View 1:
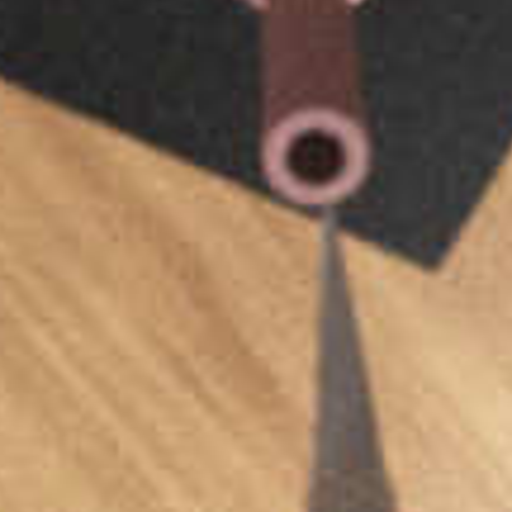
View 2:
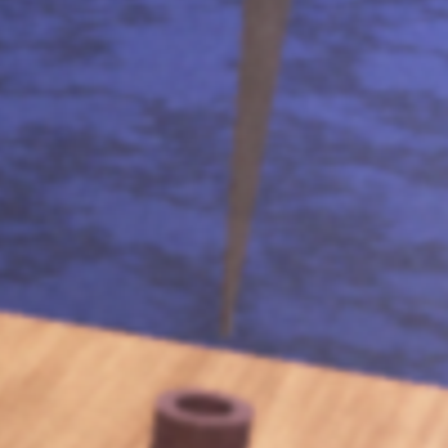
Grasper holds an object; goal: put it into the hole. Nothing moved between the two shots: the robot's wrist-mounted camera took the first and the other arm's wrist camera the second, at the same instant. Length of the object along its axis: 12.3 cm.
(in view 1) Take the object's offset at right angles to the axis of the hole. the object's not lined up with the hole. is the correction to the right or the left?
to the left
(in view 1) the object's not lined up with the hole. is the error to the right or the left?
to the right
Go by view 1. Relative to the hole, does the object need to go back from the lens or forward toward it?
Forward toward the lens, 3 mm.
